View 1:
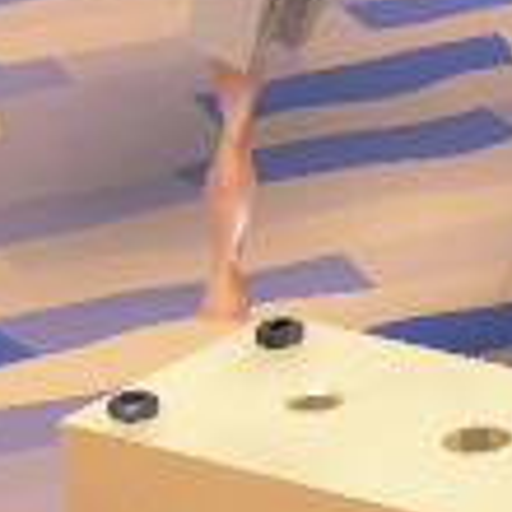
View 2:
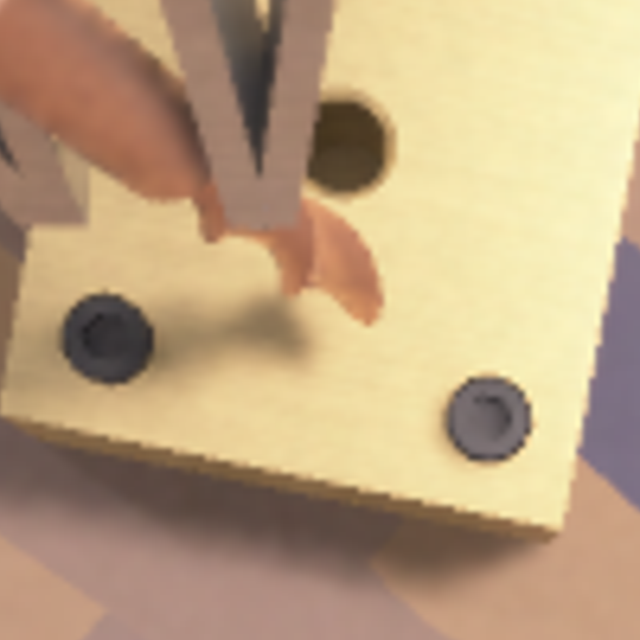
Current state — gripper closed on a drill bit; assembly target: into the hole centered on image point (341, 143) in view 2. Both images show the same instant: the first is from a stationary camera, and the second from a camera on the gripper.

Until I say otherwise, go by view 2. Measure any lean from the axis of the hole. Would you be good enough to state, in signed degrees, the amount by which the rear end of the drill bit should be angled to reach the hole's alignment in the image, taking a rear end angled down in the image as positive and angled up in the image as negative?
+3°
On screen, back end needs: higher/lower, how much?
Lower, 3°
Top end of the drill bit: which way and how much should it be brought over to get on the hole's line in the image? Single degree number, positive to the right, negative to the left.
13°
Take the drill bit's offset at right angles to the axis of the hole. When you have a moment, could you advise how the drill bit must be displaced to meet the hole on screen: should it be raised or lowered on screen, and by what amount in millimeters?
Raised, 9.5 mm
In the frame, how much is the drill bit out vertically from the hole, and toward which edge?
9.5 mm, toward the bottom edge
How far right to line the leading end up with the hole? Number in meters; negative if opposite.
-0.0007
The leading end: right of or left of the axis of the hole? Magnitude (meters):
right, 0.0007 m
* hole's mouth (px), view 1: [314, 400]
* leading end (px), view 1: [222, 320]
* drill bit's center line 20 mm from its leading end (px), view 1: [235, 125]
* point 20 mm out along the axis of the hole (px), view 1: [295, 215]
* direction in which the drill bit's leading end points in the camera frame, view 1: [-0.09, 0.97, 0.24]
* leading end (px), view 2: [350, 285]
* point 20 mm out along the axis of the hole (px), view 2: [327, 63]
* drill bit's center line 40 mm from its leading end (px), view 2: [97, 90]
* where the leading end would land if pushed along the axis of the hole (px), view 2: [354, 305]
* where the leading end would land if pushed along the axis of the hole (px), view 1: [230, 391]
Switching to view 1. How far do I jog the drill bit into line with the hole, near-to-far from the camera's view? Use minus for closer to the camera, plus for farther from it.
-4.5 mm
